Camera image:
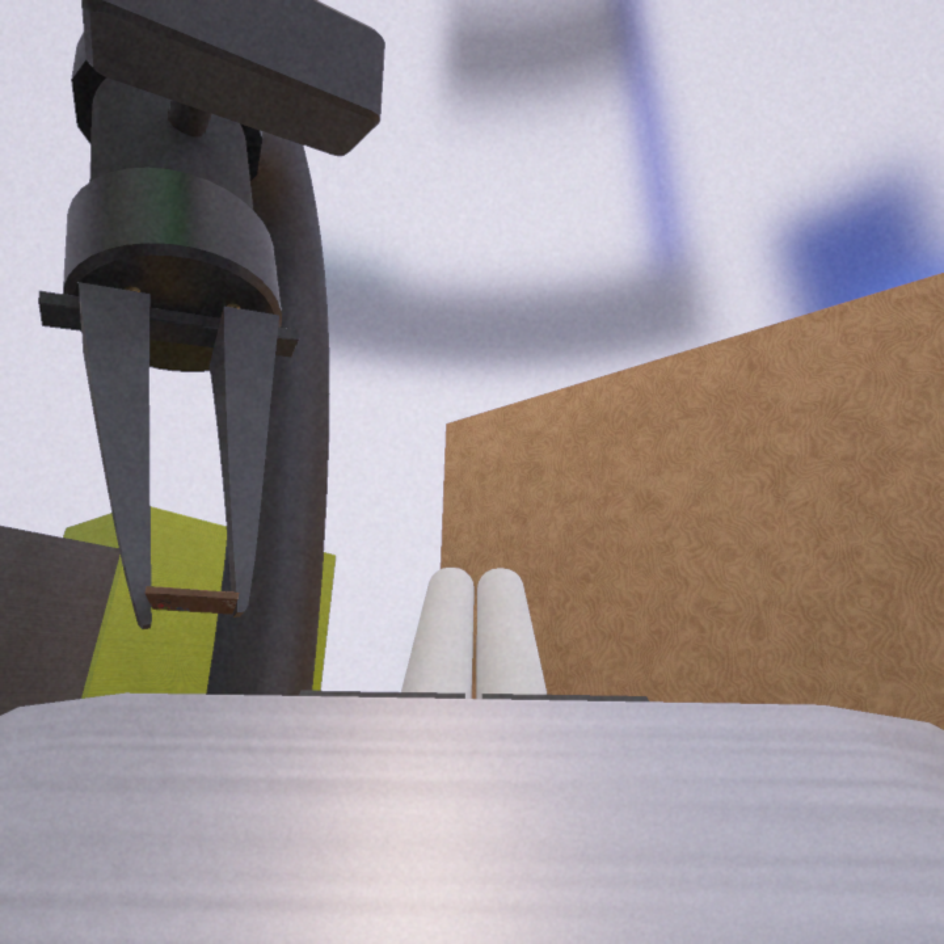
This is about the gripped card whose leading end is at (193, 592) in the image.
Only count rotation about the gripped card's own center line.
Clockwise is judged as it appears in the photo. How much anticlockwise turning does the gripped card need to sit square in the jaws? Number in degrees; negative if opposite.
12
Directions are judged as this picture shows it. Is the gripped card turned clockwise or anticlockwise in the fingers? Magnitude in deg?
Clockwise, 12°
